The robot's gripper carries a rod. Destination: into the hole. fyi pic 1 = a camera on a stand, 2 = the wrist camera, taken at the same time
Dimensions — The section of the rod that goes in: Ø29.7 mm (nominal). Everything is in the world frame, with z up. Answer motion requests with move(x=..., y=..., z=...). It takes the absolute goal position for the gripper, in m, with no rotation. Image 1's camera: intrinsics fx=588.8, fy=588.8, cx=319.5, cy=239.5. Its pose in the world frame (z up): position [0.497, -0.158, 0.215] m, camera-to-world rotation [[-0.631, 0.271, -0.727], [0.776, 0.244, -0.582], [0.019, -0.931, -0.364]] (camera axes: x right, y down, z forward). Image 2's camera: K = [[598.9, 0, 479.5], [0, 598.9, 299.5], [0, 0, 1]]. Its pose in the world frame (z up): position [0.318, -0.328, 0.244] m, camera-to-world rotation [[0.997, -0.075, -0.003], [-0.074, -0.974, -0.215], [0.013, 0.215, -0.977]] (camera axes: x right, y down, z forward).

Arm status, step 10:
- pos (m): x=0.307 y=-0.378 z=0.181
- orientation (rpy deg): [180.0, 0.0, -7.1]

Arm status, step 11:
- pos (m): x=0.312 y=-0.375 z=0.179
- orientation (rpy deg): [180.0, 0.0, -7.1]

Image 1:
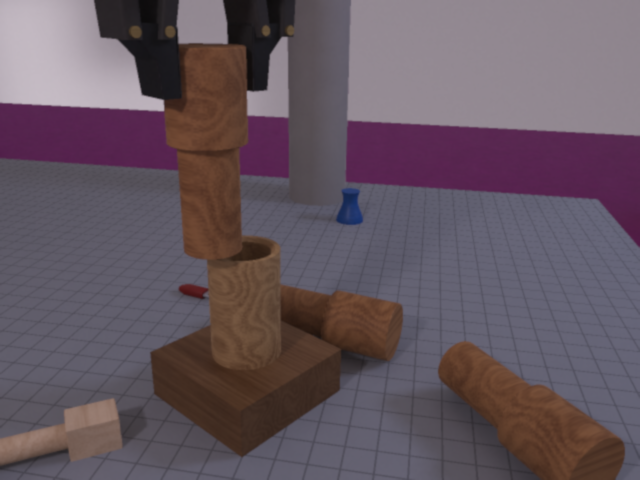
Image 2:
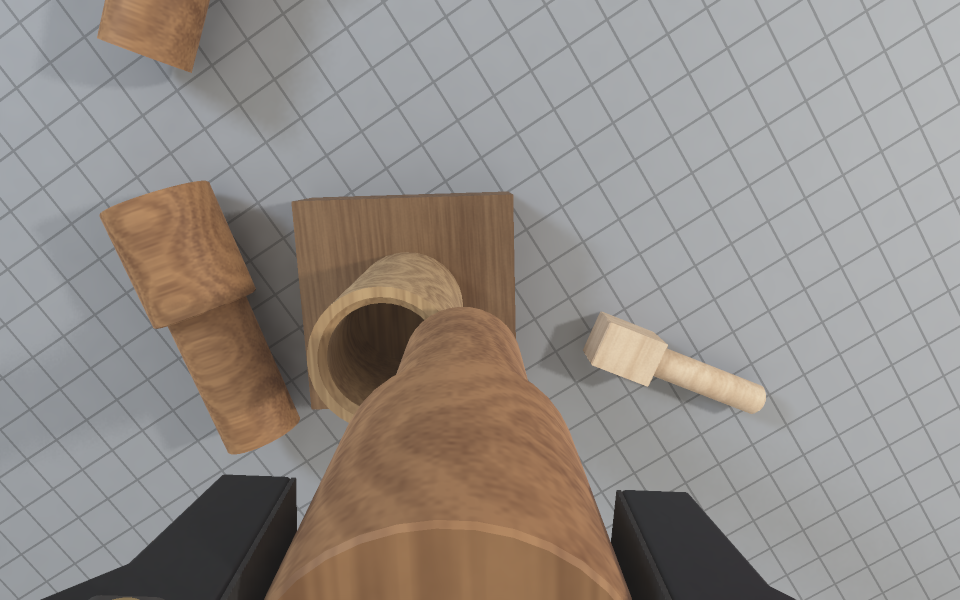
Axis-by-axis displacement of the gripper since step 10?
x=0.005 y=0.003 z=-0.002

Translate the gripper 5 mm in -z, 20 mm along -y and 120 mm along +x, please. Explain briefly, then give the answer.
Now at x=0.312 y=-0.375 z=0.179
Move by x=0.120 y=-0.020 z=-0.005
x: 0.312 + 0.120 = 0.432
y: -0.375 - 0.020 = -0.395
z: 0.179 - 0.005 = 0.174
Answer: move(x=0.432, y=-0.395, z=0.174)
